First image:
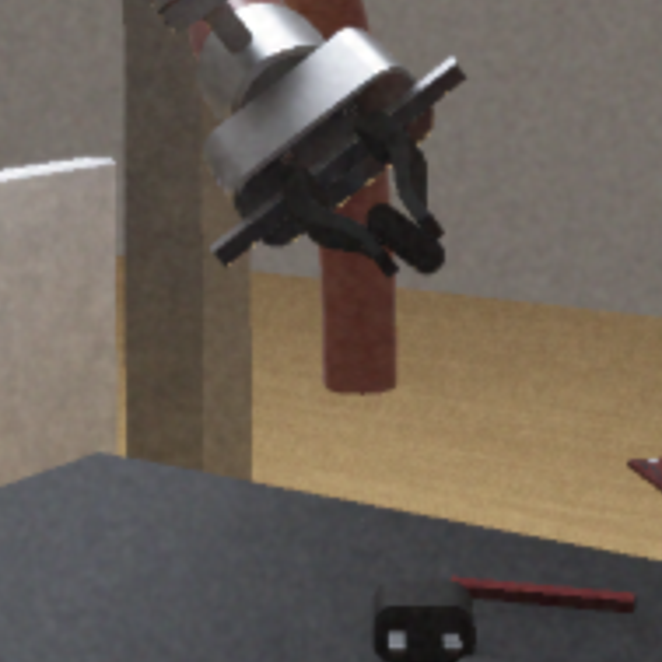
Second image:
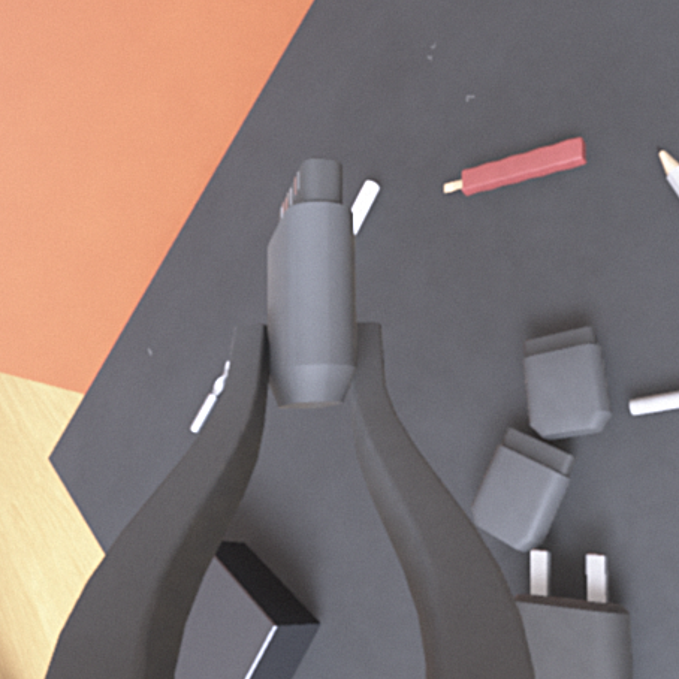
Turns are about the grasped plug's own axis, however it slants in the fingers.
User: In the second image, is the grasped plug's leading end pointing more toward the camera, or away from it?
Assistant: Away

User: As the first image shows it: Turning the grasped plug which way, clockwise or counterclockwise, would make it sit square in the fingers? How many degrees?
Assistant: Clockwise, 15 degrees

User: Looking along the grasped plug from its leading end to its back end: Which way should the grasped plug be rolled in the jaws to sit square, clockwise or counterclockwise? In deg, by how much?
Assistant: Clockwise, 15 degrees

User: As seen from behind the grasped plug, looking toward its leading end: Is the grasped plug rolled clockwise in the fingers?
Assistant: Yes
